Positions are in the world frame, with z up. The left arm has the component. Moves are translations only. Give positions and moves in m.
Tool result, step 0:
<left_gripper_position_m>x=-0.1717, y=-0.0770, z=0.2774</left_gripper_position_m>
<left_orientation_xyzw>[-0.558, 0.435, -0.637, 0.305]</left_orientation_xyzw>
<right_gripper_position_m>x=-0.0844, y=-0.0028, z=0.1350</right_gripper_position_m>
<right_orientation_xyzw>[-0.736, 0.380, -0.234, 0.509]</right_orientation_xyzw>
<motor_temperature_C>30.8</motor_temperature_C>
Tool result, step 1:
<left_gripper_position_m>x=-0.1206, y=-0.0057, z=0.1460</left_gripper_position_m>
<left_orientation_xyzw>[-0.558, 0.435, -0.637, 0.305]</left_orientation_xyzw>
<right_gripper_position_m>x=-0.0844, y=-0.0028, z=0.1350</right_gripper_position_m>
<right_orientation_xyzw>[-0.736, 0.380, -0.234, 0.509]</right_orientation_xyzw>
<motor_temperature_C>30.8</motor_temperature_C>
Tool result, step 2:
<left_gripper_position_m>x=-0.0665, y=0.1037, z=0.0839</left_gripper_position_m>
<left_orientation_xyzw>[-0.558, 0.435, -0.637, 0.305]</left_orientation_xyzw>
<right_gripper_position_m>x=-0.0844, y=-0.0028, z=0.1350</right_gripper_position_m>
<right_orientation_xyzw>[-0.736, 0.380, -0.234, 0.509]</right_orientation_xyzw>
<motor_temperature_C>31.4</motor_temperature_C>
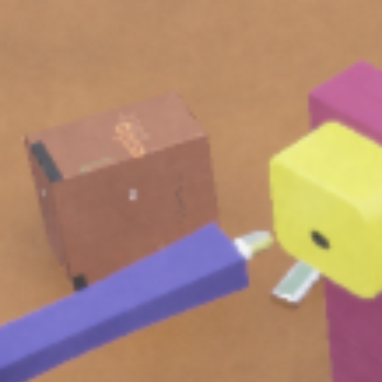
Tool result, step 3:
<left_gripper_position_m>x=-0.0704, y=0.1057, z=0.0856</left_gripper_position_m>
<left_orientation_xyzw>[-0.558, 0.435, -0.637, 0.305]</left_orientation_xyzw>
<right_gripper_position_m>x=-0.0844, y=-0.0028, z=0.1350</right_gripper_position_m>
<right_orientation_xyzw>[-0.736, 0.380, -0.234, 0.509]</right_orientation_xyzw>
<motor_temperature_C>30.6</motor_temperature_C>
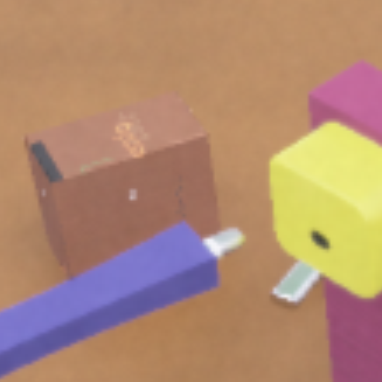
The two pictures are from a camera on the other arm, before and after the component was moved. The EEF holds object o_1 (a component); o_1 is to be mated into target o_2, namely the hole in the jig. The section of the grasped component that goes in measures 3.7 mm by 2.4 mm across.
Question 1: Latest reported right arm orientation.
[-0.736, 0.380, -0.234, 0.509]
